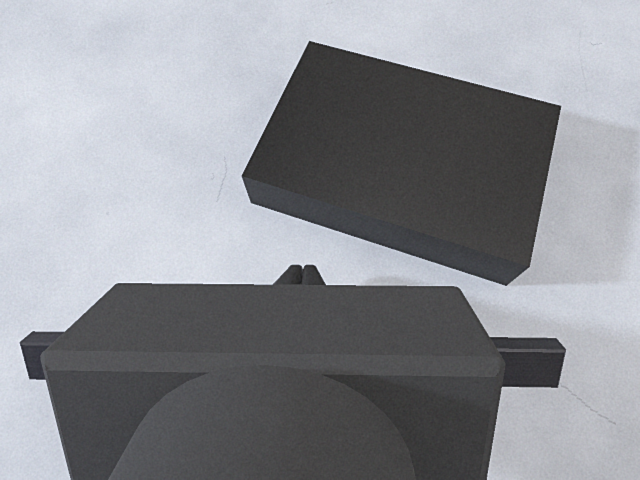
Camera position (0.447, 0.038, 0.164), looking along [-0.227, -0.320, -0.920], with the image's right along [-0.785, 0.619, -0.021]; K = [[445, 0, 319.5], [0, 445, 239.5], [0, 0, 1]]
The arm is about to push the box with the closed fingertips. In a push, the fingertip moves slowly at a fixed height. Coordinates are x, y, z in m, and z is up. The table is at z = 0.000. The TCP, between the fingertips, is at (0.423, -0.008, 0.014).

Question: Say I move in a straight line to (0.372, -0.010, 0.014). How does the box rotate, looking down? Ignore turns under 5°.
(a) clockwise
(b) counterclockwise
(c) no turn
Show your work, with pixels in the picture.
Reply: The push goes from (303, 273) to (403, 190).
In the picture, it goes mostly right.
The center of mass is at (401, 155).
The push's line passes below the center of mass.
Pushing right, below the center of mass, turns it counterclockwise.
Answer: b

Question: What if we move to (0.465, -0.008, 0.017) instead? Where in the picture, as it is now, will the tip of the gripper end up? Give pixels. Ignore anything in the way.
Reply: (199, 346)

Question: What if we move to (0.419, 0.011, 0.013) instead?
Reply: (344, 306)

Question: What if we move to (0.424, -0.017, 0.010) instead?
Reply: (285, 259)
